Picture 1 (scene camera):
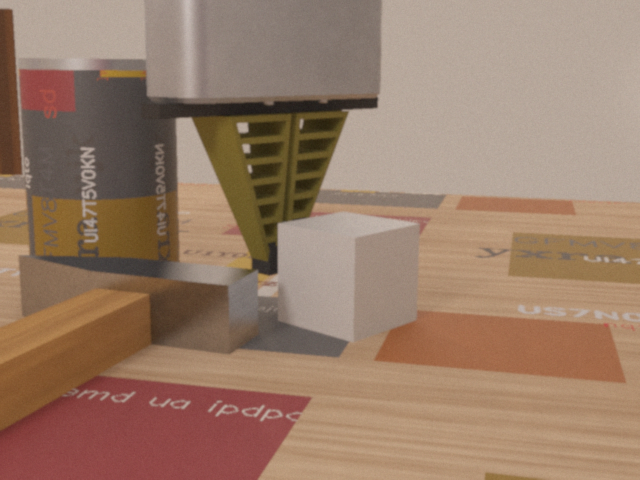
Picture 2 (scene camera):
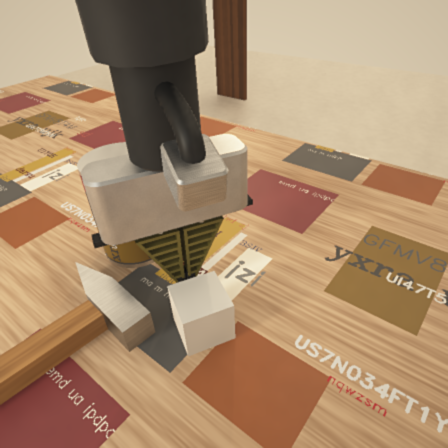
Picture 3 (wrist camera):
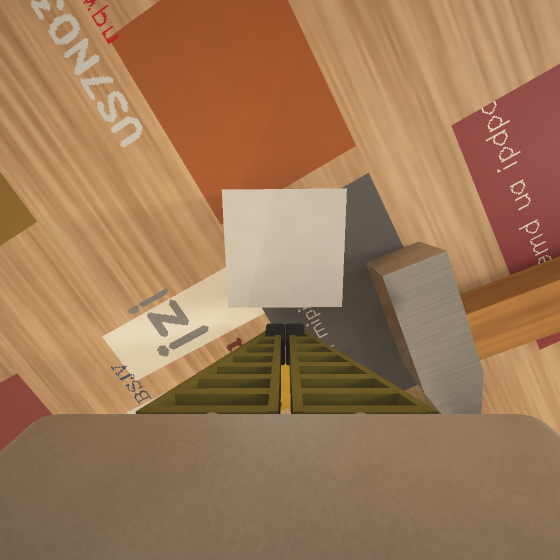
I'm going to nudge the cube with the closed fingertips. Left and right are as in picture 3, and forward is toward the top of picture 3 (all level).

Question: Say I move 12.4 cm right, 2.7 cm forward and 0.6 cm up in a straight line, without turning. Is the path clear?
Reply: No.
